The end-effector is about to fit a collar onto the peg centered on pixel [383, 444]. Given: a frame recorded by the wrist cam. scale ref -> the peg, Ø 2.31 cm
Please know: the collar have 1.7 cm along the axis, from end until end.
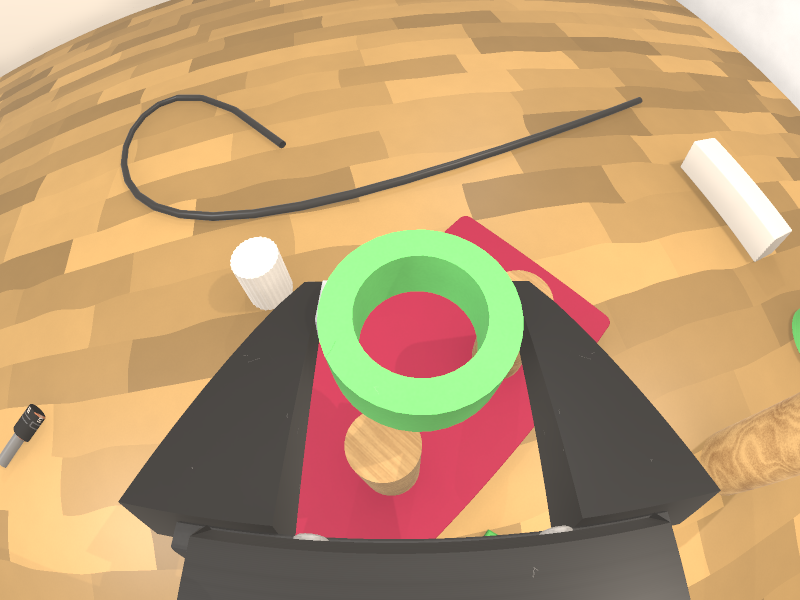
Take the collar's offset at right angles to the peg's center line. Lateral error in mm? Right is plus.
12.6 mm

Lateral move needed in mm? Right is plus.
-12.6 mm

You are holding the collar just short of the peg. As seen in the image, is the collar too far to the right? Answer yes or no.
Yes

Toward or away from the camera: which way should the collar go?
Toward the camera
